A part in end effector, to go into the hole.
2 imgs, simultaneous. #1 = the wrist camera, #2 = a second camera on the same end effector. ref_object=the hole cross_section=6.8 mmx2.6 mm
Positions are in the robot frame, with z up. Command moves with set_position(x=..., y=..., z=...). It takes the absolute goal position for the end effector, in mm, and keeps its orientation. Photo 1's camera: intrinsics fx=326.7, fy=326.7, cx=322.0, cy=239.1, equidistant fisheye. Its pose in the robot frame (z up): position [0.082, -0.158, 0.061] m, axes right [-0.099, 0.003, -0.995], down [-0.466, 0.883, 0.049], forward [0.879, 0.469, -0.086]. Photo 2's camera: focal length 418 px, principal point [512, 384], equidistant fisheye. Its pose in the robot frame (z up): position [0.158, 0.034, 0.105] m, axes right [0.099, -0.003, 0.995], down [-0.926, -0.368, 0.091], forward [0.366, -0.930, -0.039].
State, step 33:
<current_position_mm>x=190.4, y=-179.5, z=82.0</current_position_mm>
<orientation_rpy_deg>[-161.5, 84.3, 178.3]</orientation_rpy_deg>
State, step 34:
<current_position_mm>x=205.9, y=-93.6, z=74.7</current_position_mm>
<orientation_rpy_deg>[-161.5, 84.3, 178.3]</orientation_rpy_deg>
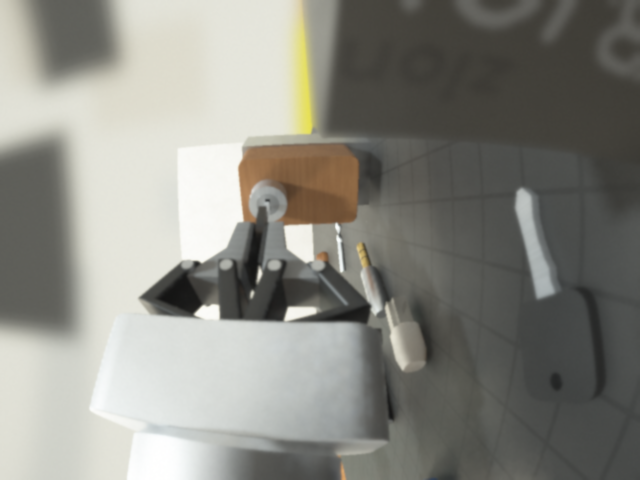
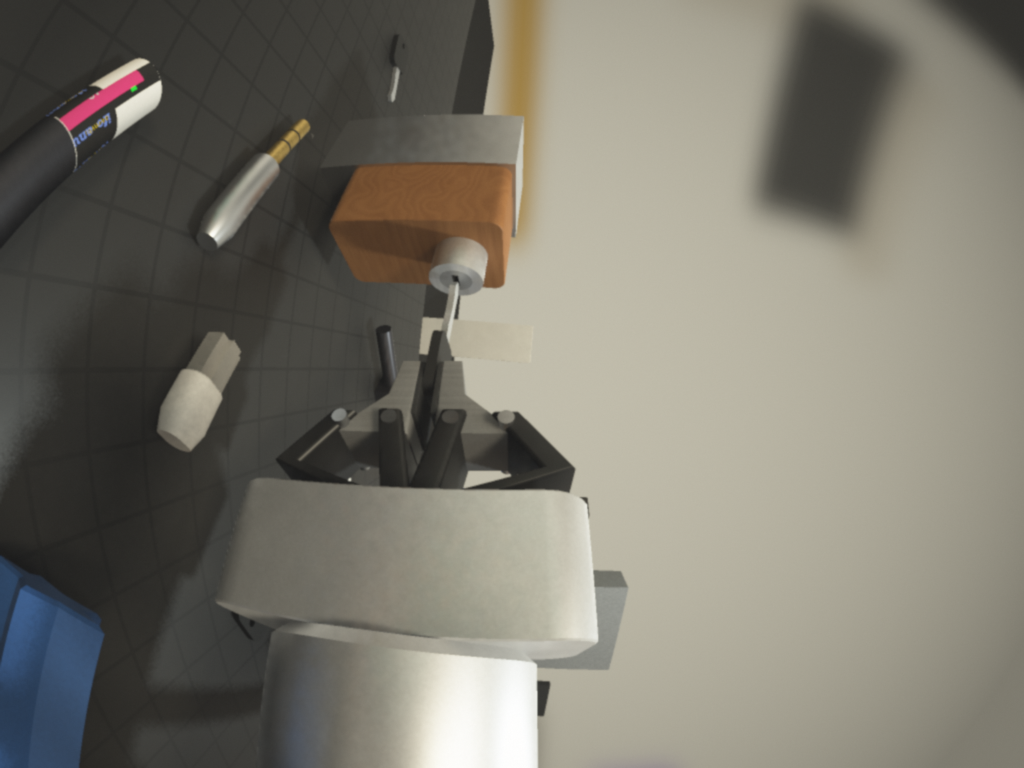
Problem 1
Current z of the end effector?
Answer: 74.7

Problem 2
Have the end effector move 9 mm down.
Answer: set_position(x=205.9, y=-93.6, z=65.7)

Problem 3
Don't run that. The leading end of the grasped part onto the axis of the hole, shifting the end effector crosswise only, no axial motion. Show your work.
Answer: Now at x=205.9, y=-93.6, z=74.7
Move by x=0.0, y=-0.1, z=0.0
x: 205.9 + 0.0 = 205.9
y: -93.6 - 0.1 = -93.7
z: 74.7 + 0.0 = 74.7
Answer: set_position(x=205.9, y=-93.7, z=74.7)

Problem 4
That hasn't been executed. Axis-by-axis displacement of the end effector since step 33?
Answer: x=15.5, y=85.9, z=-7.3
